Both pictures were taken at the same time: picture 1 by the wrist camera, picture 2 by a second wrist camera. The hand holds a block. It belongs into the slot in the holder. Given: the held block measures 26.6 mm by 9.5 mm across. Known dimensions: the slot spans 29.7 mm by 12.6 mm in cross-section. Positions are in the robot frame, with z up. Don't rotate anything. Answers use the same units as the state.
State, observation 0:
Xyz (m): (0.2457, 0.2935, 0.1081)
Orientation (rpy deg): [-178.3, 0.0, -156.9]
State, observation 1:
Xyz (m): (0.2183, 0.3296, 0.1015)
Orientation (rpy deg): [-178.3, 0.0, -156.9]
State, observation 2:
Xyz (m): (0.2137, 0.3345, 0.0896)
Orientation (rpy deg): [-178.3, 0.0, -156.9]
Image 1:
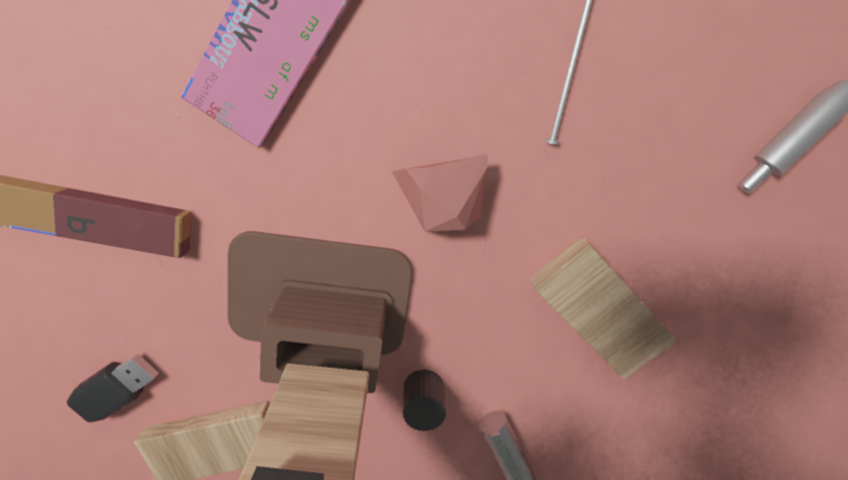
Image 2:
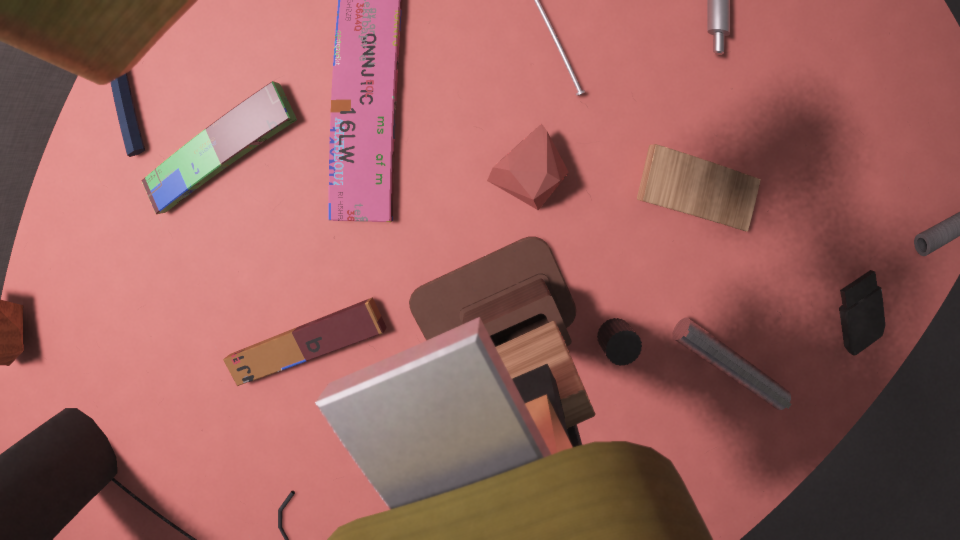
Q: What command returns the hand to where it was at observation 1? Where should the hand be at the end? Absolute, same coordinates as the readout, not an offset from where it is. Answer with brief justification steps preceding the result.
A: Now at (0.2137, 0.3345, 0.0896)
Move by (0.0046, -0.0049, 0.0119)
x: 0.2137 + 0.0046 = 0.2183
y: 0.3345 - 0.0049 = 0.3296
z: 0.0896 + 0.0119 = 0.1015
Final answer: (0.2183, 0.3296, 0.1015)
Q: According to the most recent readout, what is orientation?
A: [-178.3, 0.0, -156.9]
